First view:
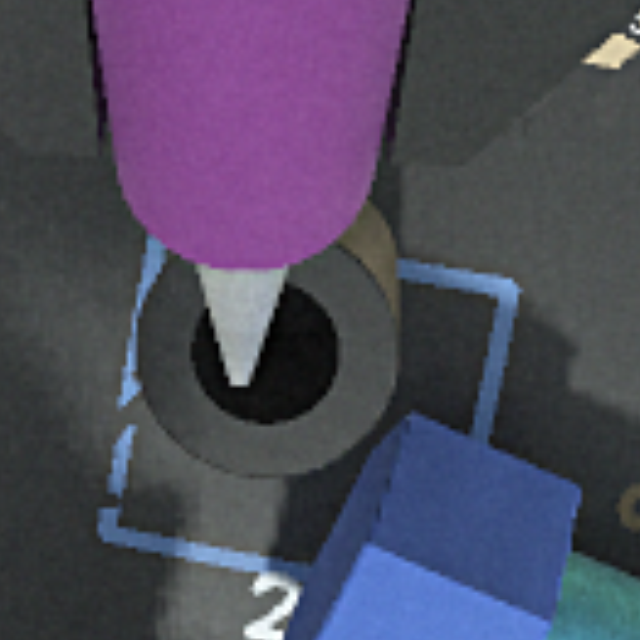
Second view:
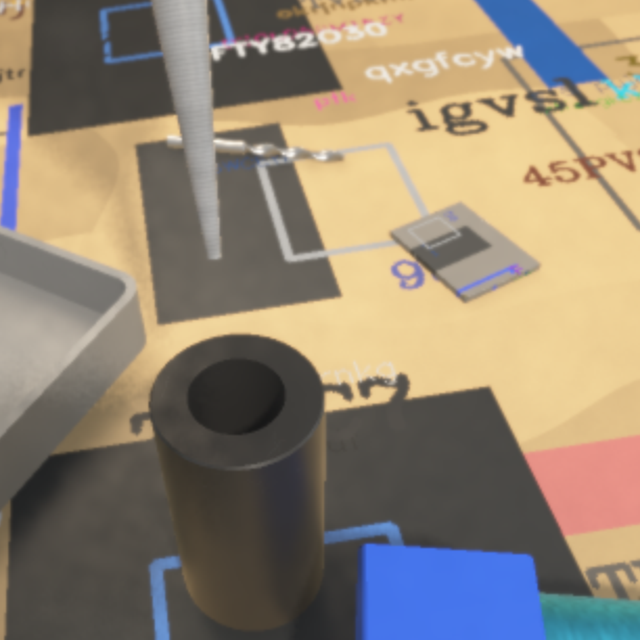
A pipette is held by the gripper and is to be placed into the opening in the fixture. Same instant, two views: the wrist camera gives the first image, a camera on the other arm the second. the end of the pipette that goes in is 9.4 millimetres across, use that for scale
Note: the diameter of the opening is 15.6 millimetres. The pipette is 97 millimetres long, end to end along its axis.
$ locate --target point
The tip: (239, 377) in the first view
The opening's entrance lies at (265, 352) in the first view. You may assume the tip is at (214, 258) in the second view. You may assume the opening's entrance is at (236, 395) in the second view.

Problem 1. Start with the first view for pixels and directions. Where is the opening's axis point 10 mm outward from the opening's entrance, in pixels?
(257, 374)
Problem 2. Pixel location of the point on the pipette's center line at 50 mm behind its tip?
(245, 148)
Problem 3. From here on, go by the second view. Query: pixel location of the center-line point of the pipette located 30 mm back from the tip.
(183, 34)
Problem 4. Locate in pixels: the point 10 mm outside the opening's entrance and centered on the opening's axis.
(231, 351)
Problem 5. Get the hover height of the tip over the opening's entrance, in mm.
26 mm
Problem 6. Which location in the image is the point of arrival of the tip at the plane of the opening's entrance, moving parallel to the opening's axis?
(227, 380)
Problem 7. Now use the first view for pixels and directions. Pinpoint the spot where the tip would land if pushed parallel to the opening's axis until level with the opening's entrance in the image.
(263, 321)
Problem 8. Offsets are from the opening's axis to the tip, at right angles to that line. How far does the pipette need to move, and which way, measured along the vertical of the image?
3 mm toward the bottom
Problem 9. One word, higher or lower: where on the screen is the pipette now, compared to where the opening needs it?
higher
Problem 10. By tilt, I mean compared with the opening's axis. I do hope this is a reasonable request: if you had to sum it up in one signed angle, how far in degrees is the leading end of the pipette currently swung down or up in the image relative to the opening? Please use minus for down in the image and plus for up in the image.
-29°
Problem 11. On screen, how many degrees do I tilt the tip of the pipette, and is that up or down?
29°, up
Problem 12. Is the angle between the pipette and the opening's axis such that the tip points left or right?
Left
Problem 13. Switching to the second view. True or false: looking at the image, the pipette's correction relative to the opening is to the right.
True
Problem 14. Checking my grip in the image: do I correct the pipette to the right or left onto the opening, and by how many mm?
Right, 1 mm
